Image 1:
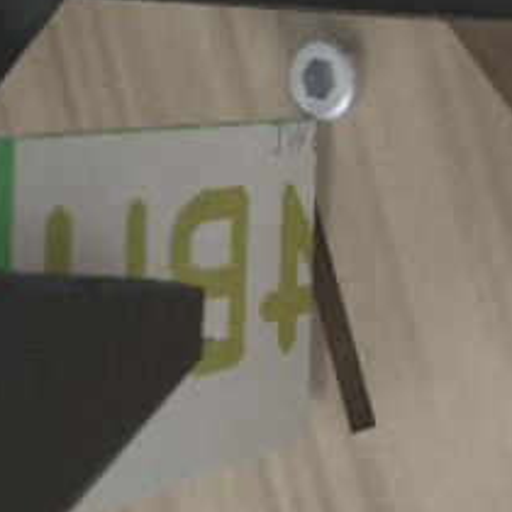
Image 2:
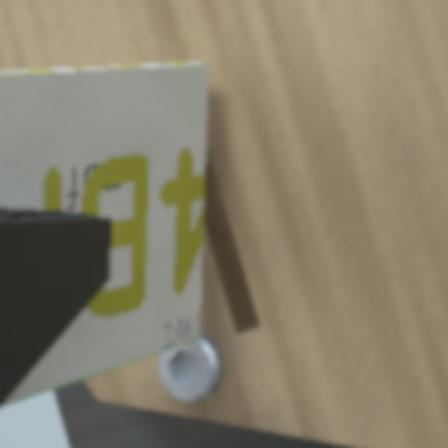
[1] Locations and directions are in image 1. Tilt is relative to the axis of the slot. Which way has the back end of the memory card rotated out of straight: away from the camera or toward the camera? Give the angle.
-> Toward the camera, 5°
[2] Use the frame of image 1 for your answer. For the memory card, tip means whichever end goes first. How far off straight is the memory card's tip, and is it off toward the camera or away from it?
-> 5°, away from the camera
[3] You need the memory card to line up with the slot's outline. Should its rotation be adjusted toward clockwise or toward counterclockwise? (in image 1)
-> It should be adjusted toward counterclockwise.
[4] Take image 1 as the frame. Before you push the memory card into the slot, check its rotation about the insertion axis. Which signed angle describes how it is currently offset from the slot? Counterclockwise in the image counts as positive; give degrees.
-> -21°
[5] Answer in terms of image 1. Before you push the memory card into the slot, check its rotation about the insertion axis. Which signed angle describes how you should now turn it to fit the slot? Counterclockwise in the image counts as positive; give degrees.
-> +21°
